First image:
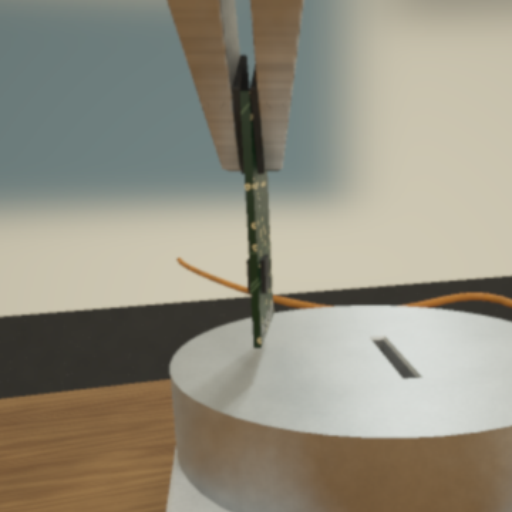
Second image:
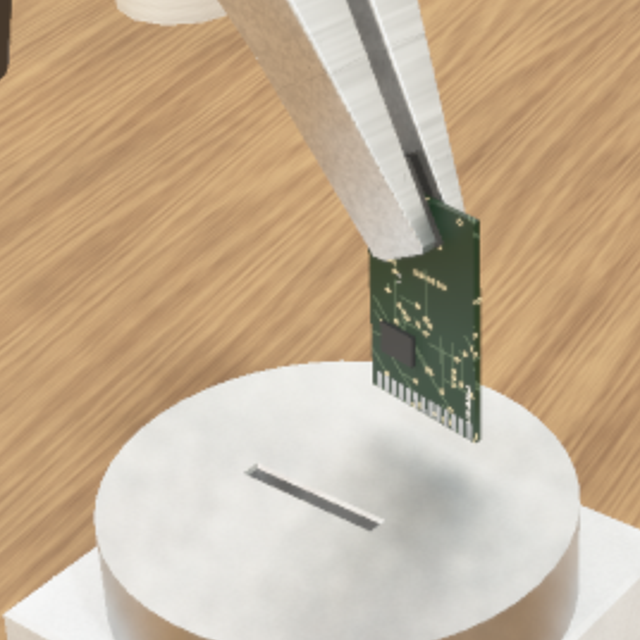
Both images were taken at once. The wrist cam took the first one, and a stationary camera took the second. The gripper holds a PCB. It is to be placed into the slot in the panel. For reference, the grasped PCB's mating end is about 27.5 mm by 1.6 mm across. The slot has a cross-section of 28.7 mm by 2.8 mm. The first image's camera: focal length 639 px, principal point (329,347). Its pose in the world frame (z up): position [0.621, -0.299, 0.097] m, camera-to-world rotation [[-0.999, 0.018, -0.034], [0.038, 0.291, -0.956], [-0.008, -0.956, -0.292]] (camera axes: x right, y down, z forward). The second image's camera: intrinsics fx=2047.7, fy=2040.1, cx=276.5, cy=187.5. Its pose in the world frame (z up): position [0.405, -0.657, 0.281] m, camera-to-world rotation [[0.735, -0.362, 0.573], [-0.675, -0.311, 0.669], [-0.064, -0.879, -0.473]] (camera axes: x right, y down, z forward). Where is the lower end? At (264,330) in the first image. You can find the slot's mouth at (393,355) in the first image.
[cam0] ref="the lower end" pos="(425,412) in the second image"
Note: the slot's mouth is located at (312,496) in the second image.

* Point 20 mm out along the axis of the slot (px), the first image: (395,262)
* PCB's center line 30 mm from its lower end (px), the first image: (257,186)
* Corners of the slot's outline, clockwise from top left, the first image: (371,337), (383,336), (419,376), (405,377)
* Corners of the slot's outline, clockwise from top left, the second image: (247,472), (257,465), (379,520), (370,528)
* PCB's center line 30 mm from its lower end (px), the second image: (423,275)
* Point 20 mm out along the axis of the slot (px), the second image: (306,405)
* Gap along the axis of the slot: 5.4 mm
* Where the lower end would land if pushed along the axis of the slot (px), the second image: (426,436)
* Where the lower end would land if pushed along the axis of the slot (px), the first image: (265,354)

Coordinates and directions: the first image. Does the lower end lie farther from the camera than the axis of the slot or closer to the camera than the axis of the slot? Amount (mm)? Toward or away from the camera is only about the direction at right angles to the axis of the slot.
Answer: Farther, 1.4 mm

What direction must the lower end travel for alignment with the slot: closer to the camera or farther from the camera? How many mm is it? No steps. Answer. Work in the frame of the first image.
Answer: Closer, 1.4 mm

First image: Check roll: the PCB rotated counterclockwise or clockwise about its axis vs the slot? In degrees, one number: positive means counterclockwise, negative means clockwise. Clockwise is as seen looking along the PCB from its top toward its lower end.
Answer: -9

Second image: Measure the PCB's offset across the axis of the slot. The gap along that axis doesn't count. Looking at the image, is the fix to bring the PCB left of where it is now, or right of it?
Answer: The fix is to bring it left.

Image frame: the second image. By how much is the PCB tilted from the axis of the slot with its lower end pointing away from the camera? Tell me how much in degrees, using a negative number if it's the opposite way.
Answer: 0

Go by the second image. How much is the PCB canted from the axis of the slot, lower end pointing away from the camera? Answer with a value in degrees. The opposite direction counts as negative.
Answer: 0

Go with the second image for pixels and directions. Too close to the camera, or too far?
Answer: Too far.
